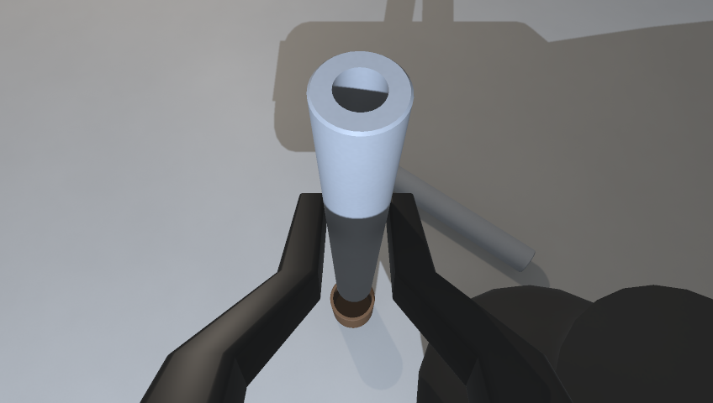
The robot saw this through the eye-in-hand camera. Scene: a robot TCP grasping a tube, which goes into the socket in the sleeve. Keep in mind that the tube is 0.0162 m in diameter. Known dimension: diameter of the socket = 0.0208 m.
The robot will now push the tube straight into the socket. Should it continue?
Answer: Yes. It's lined up and straight, so guide it straight in.
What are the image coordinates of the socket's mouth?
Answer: [352, 297]
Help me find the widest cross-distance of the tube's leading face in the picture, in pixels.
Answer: 35 px
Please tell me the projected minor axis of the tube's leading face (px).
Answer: 35 px
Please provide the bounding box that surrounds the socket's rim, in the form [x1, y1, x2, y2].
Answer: [333, 278, 371, 317]
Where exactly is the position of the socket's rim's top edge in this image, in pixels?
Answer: [352, 278]
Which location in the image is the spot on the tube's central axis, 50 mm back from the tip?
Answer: [355, 252]
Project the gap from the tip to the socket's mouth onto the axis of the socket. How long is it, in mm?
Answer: Can't tell exactly from nearly end-on: roughly 15 to 38 mm. A side view would settle it.
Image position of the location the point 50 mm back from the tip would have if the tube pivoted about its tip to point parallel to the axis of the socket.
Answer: [353, 249]
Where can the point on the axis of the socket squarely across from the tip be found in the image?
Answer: [351, 284]
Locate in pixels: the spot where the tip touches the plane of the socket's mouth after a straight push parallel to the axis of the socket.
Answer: [354, 297]
